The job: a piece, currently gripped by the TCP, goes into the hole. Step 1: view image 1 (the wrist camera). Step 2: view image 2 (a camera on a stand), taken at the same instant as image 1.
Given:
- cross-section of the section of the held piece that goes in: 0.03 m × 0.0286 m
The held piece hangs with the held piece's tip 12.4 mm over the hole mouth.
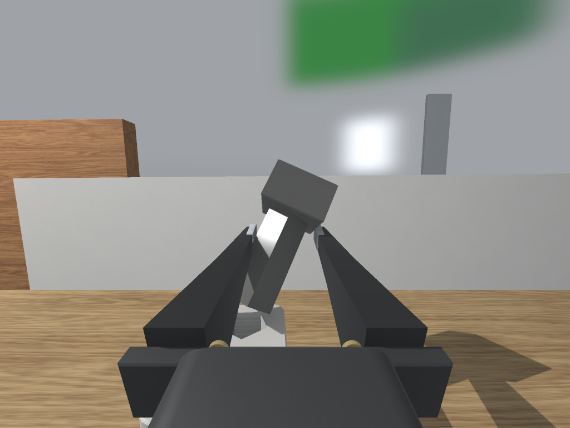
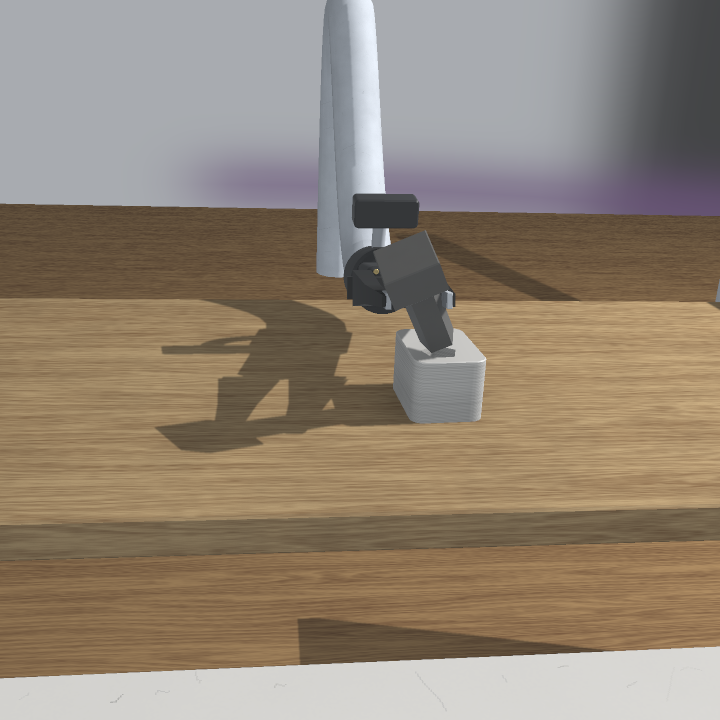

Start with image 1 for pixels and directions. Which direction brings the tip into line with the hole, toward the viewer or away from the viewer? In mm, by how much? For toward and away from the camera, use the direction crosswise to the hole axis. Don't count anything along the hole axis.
1.7 mm toward

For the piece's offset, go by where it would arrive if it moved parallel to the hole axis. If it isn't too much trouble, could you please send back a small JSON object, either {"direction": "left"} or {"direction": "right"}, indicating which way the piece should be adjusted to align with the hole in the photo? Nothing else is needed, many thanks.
{"direction": "left"}

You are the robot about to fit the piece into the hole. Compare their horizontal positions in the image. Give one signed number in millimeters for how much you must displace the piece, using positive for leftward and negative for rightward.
+3.0 mm

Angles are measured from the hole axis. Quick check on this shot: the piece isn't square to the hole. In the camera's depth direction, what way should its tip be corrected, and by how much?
Away from the camera, 19°

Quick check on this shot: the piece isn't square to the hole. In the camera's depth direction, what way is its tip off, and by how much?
Toward the camera, 19°

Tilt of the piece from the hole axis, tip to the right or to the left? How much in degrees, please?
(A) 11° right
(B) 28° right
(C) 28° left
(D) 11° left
C

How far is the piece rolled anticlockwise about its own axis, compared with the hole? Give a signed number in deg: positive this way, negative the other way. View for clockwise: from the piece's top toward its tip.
-3

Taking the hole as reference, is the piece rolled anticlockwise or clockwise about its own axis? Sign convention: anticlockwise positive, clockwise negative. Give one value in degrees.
-3
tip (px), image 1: (249, 303)
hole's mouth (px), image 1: (245, 323)
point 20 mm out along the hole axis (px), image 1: (244, 294)
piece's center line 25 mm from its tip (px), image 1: (265, 268)
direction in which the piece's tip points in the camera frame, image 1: [-0.40, 0.88, -0.26]
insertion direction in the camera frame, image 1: [0.01, 0.99, 0.12]
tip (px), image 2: (438, 338)
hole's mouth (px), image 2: (439, 351)
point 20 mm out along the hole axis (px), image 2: (441, 329)
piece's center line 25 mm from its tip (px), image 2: (429, 318)
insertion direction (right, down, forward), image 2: [-0.04, 0.94, 0.35]
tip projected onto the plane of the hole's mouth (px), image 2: (437, 352)
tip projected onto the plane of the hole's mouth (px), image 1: (249, 321)
